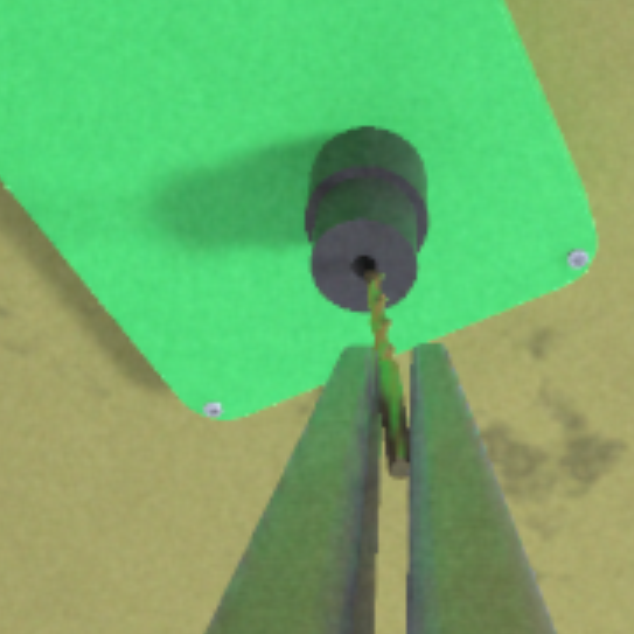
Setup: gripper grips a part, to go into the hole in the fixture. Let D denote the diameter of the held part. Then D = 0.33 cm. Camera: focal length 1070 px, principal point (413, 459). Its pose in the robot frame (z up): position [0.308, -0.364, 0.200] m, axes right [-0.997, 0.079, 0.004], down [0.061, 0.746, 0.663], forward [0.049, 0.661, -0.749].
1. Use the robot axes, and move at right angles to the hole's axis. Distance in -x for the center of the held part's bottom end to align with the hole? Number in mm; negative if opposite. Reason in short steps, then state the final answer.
Move right ≈ -1.8 mm, along [-0.99, 0.15, 0.00]
Move away from the camera ≈ 1.4 mm, along [0.15, 0.99, 0.00]
x: -1.8 × -0.99 + 1.4 × 0.15 = 2.0 mm
Final answer: -2.0
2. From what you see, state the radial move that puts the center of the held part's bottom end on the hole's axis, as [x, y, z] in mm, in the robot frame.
[2.0, 1.2, 0.0]
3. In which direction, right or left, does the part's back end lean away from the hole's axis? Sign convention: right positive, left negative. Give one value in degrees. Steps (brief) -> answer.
Leading end at (374, 275)
50 mm back along its center line: (398, 444)
If it were straight, that would be at (365, 483)
The difference has a component of 30.0 px right
At about 7.91 px/mm, that's 30.0 / 7.91 = 3.8 mm
Its back end leans asin(3.8 / 50) = 4° that way, so its leading end points left
Final answer: 4
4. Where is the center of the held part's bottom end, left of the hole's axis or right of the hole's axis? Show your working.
Leading end at (374, 275), hole at (363, 267)
Gap along the axis ≈ 4.5 mm
Pushed straight in, it lands at (375, 260)
Its miss has a component of 10.9 px right
Scale that way ≈ 6.01 px/mm
Offset = 10.9 / 6.01 = 1.8 mm
Final answer: right
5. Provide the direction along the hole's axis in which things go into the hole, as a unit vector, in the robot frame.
[0.00, 0.00, -1.00]
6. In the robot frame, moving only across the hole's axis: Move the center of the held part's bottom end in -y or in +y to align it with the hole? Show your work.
Move right ≈ -1.8 mm, along [-0.99, 0.15, 0.00]
Move away from the camera ≈ 1.4 mm, along [0.15, 0.99, 0.00]
y: -1.8 × 0.15 + 1.4 × 0.99 = 1.1 mm
Final answer: +y
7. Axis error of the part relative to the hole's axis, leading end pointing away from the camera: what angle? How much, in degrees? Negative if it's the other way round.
7
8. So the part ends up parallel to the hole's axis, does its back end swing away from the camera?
yes
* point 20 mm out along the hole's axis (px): (359, 336)
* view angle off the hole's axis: 31°
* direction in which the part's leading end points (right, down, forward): [-0.09, -0.56, 0.82]
